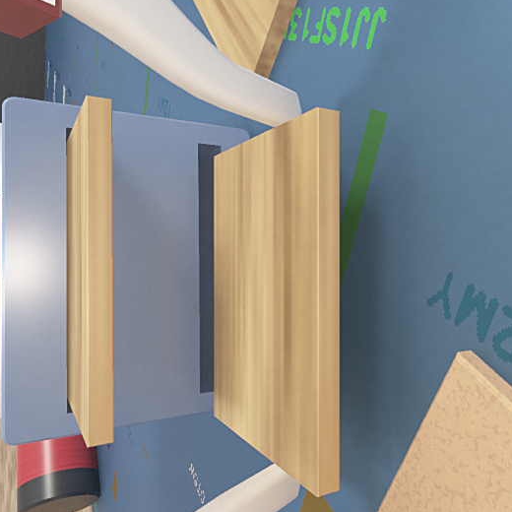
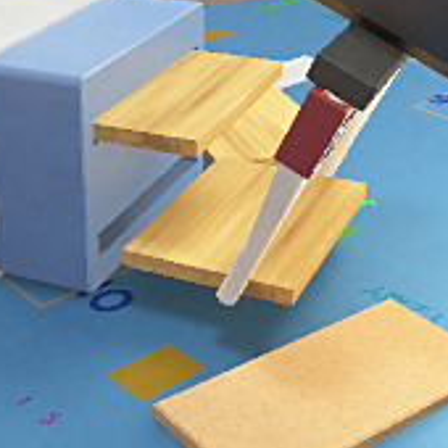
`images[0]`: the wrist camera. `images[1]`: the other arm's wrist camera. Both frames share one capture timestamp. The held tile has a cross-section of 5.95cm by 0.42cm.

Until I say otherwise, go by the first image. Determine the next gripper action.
Shift the held tile 4.3 mm up in the image. Then push it straight in.
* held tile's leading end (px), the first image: (222, 285)
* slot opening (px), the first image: (210, 267)
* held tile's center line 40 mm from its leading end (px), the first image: (318, 300)
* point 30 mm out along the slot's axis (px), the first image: (265, 267)
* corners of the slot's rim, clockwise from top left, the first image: (197, 143), (221, 145), (223, 390), (199, 393)
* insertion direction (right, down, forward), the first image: [-0.49, 0.02, 0.87]
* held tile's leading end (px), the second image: (175, 205)
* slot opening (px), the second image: (152, 194)
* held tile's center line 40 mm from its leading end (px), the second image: (321, 236)
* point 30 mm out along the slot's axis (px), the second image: (257, 214)
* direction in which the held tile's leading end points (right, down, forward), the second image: [-0.91, -0.17, 0.38]
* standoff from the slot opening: 8.7 mm
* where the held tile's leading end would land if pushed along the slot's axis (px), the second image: (145, 199)
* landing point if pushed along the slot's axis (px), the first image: (209, 284)
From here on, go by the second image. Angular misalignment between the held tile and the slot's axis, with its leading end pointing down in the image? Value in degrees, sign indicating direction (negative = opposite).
-1
